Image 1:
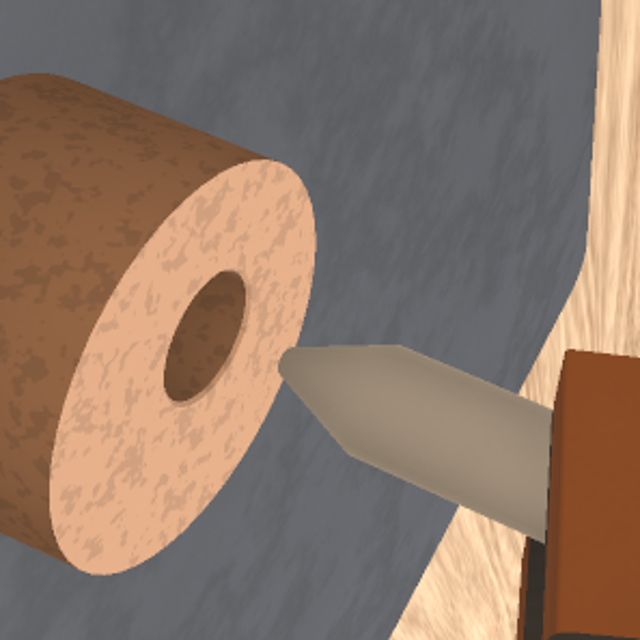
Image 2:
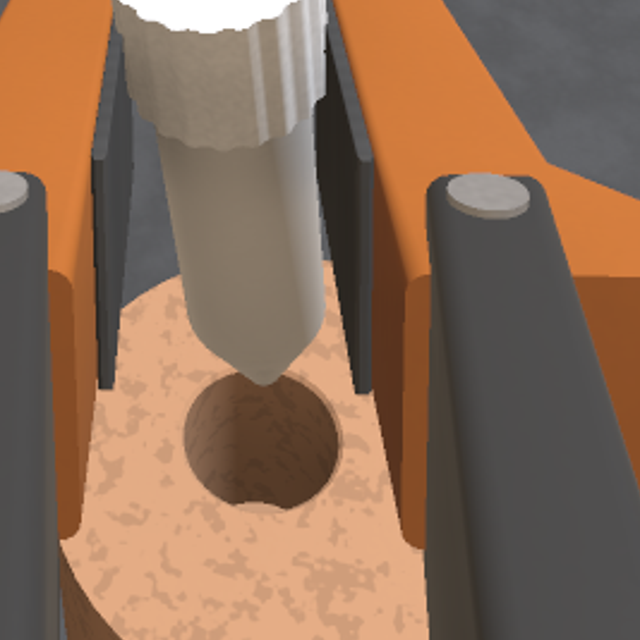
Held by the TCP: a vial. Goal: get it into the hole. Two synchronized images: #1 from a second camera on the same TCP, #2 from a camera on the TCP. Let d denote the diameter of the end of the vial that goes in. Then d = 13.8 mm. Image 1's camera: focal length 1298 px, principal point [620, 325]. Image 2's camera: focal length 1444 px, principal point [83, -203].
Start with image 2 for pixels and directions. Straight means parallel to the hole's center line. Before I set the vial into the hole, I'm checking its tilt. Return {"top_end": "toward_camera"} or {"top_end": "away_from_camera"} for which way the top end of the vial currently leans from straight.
{"top_end": "toward_camera"}

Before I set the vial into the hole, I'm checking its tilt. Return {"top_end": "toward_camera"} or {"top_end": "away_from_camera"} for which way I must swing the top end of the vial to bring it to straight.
{"top_end": "away_from_camera"}

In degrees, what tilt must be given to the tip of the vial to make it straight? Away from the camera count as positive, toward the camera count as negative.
-5°

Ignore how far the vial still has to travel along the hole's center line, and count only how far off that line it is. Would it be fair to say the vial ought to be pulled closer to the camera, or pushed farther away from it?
pulled

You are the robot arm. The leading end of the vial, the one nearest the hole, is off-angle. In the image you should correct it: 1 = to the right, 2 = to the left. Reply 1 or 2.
2
